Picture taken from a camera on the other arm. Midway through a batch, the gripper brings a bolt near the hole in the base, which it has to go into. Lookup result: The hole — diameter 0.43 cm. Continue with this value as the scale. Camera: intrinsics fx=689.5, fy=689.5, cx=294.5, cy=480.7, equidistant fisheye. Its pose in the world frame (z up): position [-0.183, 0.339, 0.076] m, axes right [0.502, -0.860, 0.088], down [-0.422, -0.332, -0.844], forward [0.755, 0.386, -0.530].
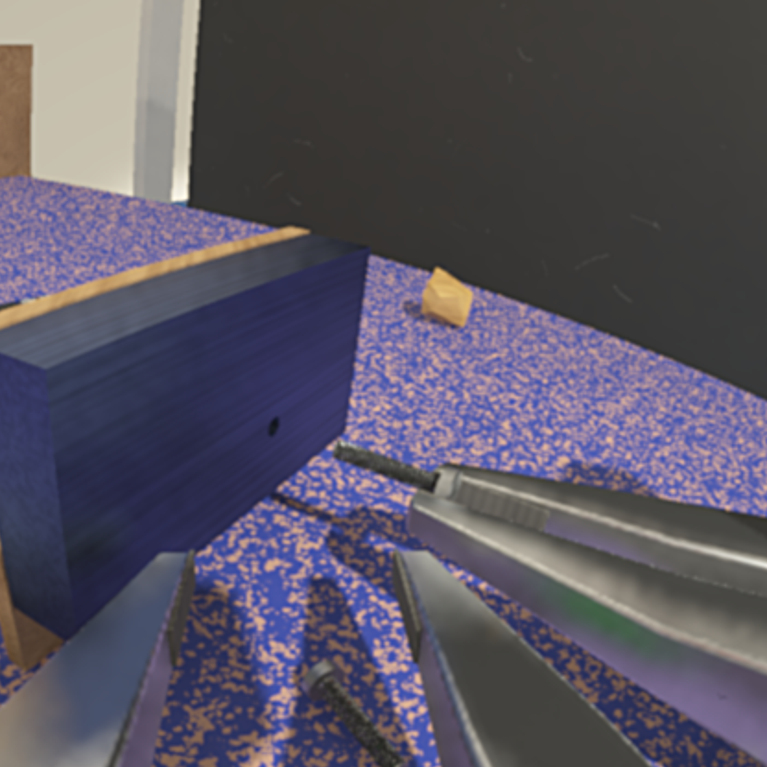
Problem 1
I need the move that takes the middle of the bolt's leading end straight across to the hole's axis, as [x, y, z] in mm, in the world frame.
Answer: [0.0, 0.0, 0.0]
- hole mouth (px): (273, 426)
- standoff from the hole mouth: 13.7 mm
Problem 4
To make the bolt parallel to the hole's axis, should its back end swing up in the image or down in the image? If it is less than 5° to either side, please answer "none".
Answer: none
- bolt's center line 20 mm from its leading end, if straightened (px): (436, 484)
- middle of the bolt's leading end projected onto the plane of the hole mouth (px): (273, 426)
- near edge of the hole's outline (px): (269, 425)
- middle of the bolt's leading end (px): (336, 448)
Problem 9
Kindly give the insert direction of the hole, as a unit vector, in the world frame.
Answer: [0.00, 1.00, 0.00]
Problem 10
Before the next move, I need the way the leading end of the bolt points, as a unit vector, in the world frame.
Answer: [0.00, 1.00, 0.00]
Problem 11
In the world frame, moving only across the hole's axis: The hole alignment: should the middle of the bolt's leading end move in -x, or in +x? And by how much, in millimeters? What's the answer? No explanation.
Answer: 0.0 mm
